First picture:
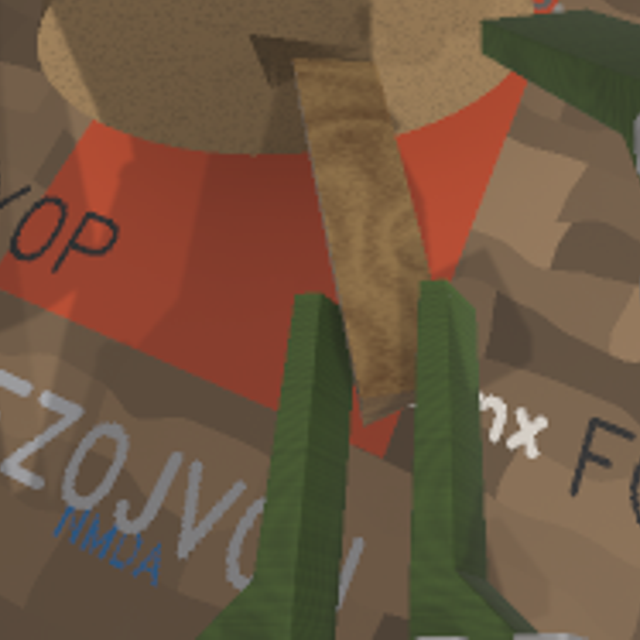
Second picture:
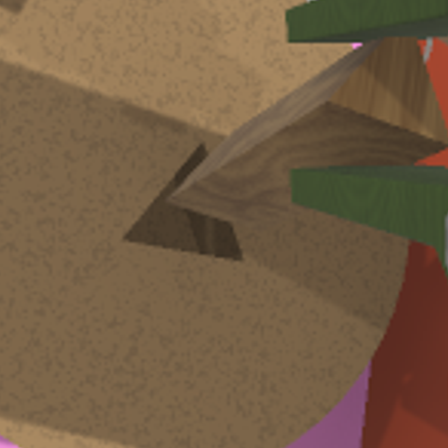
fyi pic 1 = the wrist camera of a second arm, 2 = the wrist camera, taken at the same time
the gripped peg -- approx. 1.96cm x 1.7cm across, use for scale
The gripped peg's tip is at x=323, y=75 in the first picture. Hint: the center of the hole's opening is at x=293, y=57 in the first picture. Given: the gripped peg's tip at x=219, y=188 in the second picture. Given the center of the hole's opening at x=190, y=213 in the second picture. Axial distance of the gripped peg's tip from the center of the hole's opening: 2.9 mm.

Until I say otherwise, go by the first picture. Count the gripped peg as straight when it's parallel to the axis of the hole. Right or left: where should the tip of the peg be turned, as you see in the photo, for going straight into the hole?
right
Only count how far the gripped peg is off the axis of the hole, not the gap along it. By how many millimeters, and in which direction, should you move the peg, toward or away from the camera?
2.9 mm toward the camera
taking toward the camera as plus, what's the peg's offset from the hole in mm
-2.9 mm
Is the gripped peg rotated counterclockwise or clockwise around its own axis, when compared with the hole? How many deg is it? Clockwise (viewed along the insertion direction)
clockwise, 6 deg
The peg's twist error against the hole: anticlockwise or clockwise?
The twist error is clockwise.
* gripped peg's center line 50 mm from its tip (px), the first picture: x=376, y=321
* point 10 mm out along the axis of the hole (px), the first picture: x=294, y=102
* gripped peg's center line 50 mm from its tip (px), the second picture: x=348, y=113
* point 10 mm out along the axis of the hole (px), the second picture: x=209, y=211
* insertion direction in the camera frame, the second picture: [-0.42, 0.15, 0.89]
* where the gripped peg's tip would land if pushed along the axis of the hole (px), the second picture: x=214, y=189
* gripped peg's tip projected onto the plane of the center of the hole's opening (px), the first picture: x=322, y=62
